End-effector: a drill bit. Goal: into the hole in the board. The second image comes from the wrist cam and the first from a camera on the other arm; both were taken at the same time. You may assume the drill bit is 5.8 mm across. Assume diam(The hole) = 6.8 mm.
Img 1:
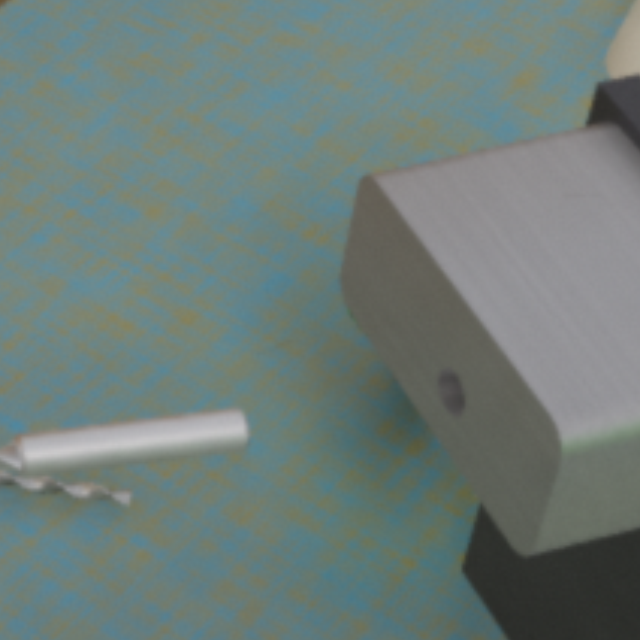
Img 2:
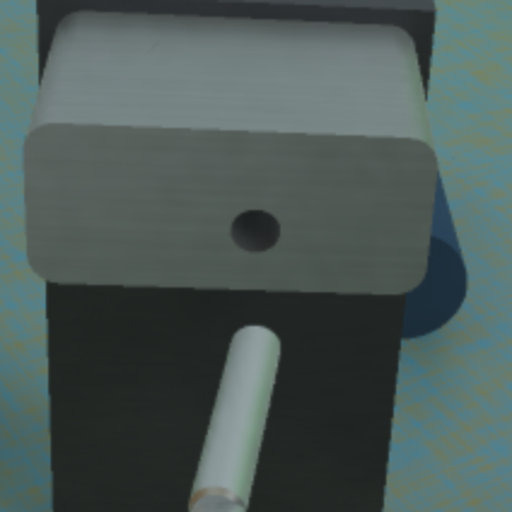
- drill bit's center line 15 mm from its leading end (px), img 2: (238, 420)
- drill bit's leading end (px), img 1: (243, 429)
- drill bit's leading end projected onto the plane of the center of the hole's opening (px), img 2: (257, 213)
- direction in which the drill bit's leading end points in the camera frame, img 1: [0.99, -0.12, 0.08]
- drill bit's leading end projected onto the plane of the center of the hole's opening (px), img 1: (455, 378)
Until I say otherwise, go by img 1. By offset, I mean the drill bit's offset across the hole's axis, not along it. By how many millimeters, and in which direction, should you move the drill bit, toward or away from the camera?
2.2 mm away from the camera
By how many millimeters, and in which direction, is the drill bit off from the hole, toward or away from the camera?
2.2 mm toward the camera
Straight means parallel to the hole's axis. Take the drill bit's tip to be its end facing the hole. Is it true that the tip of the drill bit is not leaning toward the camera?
No
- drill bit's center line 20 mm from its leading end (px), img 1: (94, 447)
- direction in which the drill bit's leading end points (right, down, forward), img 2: [0.08, -0.48, 0.87]
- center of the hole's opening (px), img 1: (451, 392)
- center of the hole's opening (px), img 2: (255, 231)
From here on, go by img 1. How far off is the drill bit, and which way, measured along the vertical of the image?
1.6 mm toward the top
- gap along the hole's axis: 30.4 mm
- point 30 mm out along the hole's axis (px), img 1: (243, 442)
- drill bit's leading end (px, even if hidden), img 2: (256, 344)
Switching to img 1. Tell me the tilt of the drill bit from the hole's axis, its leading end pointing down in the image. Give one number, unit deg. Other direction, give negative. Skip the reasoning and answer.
6
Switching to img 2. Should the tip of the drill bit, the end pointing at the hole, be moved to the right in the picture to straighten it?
No
